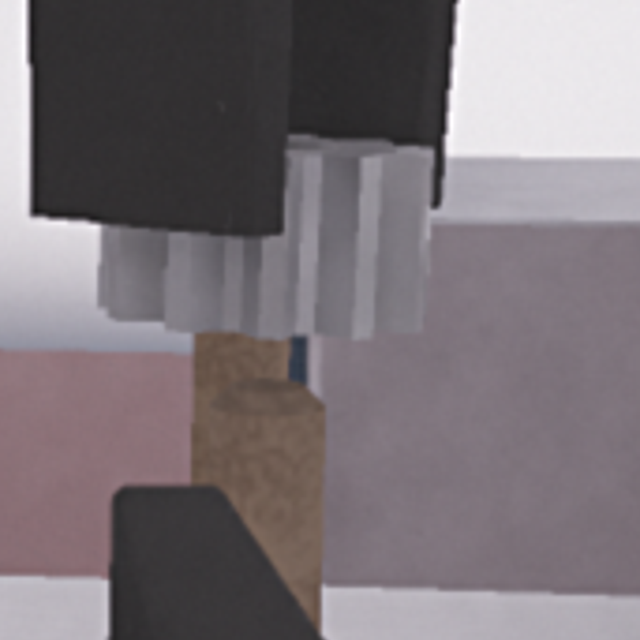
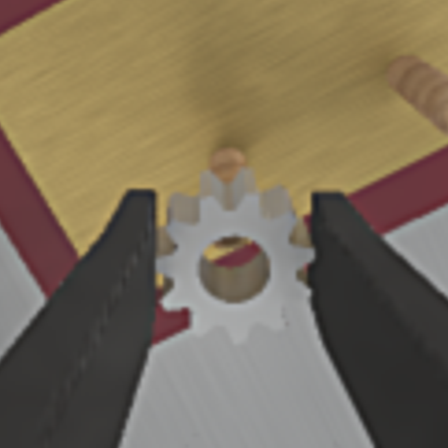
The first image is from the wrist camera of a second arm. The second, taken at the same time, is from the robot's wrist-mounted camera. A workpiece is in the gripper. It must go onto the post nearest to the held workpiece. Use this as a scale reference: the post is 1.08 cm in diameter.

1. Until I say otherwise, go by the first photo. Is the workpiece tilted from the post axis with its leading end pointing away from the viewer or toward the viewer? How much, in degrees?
Toward, 1.3 degrees
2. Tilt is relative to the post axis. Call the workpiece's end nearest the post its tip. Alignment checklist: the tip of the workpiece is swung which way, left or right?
left
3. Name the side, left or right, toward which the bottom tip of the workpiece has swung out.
left
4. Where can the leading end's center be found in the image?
[260, 316]
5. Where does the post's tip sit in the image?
[267, 385]
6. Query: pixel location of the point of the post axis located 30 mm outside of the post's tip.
[273, 65]
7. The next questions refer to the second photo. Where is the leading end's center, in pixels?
[230, 237]
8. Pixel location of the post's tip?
[228, 230]
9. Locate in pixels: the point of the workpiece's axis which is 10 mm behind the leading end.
[232, 256]
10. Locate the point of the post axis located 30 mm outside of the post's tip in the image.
[229, 291]
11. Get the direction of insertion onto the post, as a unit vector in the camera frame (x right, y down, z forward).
[0.04, -0.23, 0.97]
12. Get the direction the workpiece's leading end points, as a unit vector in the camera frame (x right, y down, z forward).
[0.00, -0.24, 0.97]
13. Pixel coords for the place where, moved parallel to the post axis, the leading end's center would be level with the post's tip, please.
[230, 226]
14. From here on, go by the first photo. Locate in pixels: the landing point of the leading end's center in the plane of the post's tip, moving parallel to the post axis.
[259, 383]
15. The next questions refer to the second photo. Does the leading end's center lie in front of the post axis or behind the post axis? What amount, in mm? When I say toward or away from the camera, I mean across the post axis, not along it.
In front, 1.1 mm
